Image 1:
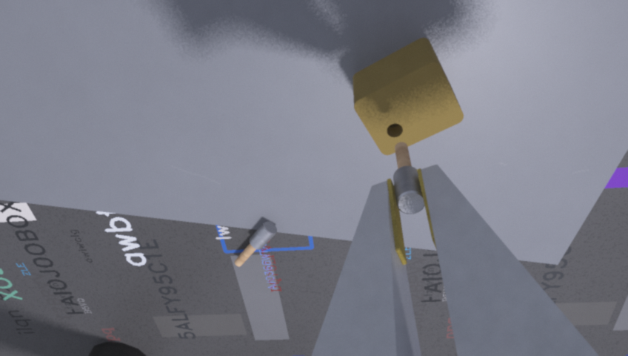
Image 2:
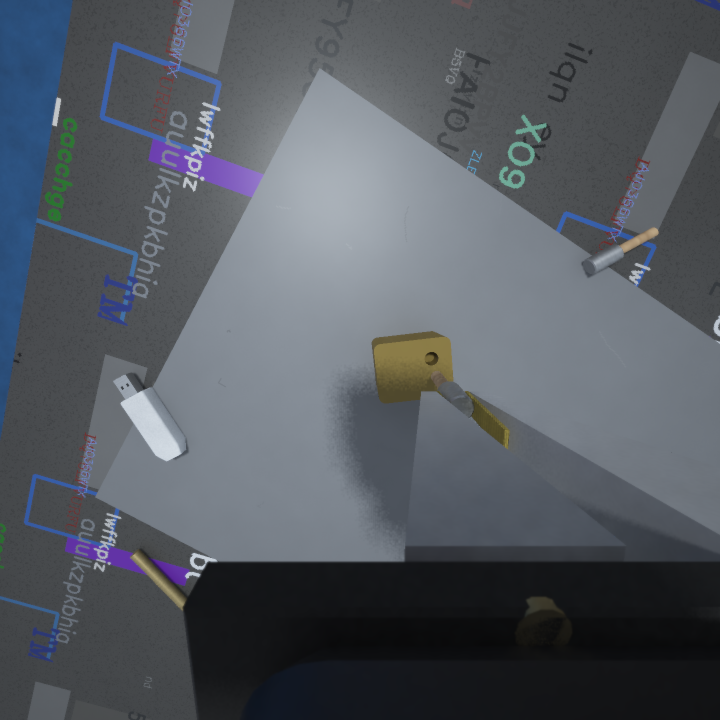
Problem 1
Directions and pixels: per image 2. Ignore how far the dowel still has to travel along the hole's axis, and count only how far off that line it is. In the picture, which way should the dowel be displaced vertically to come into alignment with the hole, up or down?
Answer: Up
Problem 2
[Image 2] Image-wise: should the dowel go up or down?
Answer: Up
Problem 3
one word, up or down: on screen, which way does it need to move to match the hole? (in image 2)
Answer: up
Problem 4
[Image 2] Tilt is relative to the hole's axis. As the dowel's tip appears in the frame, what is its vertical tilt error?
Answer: Tip tilted up
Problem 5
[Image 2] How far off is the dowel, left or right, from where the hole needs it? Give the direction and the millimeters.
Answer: 1.9 mm left
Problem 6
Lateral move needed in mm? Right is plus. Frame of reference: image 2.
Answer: 1.9 mm
